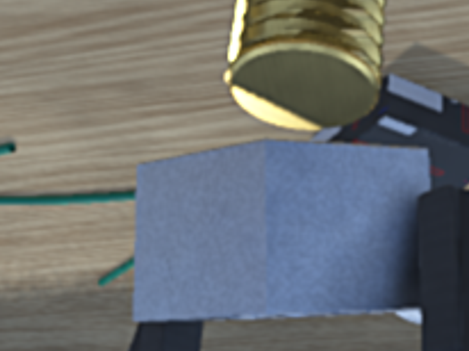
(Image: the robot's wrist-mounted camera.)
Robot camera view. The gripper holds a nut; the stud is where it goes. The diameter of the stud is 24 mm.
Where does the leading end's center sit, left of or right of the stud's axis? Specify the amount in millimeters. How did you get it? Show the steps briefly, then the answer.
Leading end at (294, 169), stud at (303, 92)
Gap along the axis ≈ 13.5 mm
Pushed straight on, it lands at (303, 91)
Its miss has a component of 0.7 px left
Scale that way ≈ 6.62 px/mm
Offset = 0.7 / 6.62 = 0.1 mm
=> 0.1 mm left
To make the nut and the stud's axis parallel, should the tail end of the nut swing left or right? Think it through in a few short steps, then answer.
Leading end at (294, 169)
20 mm back along its center line: (297, 312)
If it were straight, that would be at (280, 303)
The difference has a component of 18.4 px right
At about 7.44 px/mm, that's 18.4 / 7.44 = 2.5 mm
Its tail end leans asin(2.5 / 20) = 7° that way, so its leading end points left
=> left
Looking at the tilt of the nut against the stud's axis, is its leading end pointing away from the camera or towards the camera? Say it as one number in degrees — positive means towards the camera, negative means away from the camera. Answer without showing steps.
18
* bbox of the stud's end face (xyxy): [232, 49, 374, 129]
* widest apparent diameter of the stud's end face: 143 px
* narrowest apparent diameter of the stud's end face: 79 px
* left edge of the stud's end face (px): (231, 84)
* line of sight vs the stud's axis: 57°
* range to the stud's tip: 13.0 cm
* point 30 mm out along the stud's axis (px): (283, 279)
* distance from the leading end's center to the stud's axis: 0.2 mm
